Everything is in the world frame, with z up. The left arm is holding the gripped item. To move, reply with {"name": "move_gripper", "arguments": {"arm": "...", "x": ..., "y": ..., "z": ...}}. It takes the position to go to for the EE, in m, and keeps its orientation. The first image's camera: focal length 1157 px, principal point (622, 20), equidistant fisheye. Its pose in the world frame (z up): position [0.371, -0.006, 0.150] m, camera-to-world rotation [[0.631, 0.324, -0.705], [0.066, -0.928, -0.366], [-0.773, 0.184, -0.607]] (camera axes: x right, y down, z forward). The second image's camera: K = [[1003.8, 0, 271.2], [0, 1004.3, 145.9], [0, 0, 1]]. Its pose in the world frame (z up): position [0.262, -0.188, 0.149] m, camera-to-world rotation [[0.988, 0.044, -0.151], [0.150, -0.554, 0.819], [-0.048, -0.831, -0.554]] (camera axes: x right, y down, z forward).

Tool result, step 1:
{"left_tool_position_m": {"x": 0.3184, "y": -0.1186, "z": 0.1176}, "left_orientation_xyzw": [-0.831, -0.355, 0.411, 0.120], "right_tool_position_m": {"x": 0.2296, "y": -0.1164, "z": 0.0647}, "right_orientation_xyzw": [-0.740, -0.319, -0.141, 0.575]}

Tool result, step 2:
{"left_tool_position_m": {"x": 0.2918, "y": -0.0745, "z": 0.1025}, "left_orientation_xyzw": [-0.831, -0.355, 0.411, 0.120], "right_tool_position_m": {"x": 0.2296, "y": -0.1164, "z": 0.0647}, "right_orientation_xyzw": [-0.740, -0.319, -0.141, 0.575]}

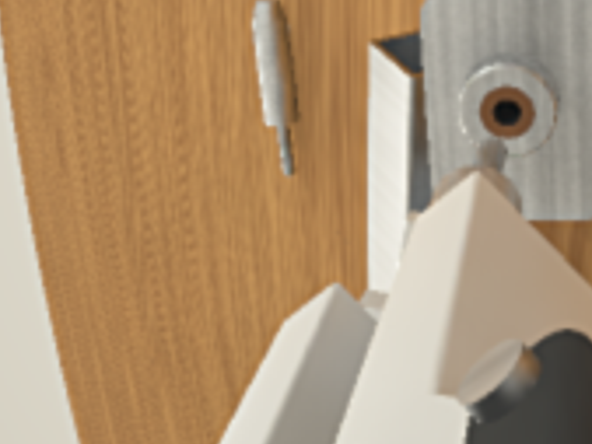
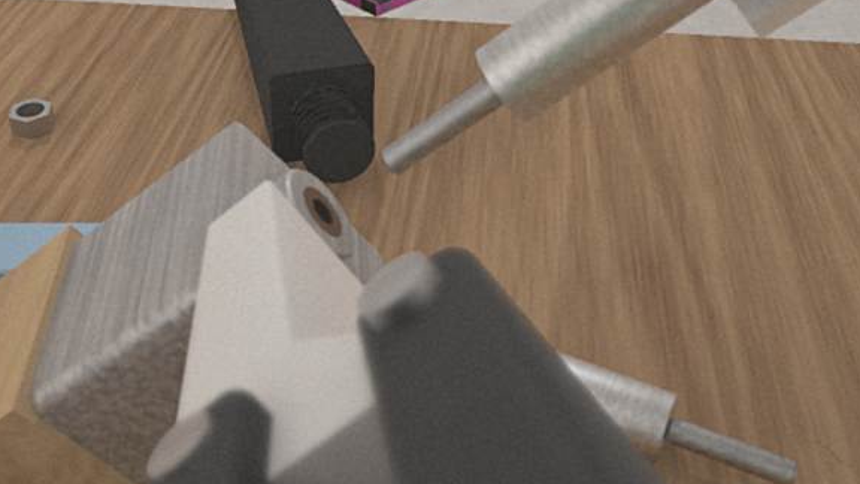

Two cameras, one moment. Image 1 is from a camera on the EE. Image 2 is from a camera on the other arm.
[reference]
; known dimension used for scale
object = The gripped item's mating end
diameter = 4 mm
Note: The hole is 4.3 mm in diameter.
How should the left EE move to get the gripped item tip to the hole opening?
{"name": "move_gripper", "arguments": {"arm": "left", "x": 0.2831, "y": -0.0748, "z": 0.0943}}
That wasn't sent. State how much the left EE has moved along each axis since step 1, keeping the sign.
{"x": -0.0266, "y": 0.0441, "z": -0.0151}
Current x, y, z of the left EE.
{"x": 0.2918, "y": -0.0745, "z": 0.1025}
